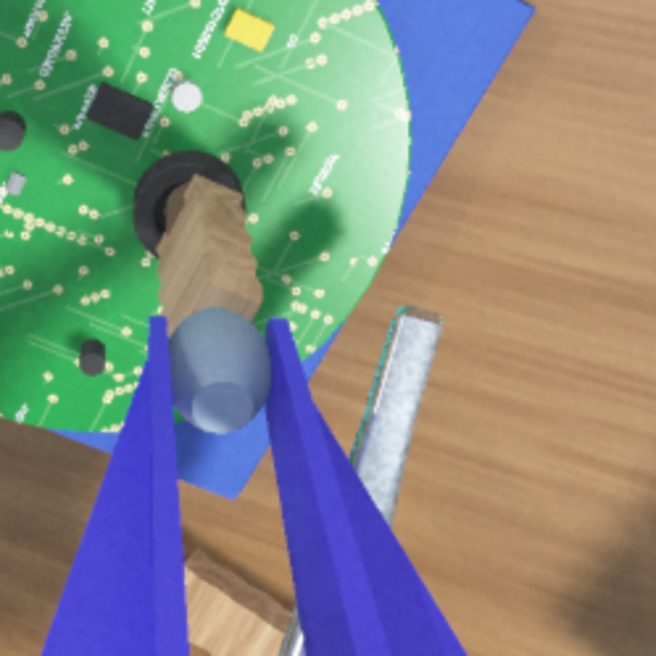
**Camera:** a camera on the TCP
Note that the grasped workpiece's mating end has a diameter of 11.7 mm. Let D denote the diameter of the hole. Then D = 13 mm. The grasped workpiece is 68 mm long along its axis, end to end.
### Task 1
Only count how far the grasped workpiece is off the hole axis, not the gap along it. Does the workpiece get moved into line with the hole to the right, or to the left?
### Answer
left

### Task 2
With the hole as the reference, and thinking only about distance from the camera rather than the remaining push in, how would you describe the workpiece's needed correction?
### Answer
Further from the camera

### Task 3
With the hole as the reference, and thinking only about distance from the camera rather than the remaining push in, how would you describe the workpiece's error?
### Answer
Closer to the camera than the target

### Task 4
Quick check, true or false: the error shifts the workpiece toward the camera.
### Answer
True
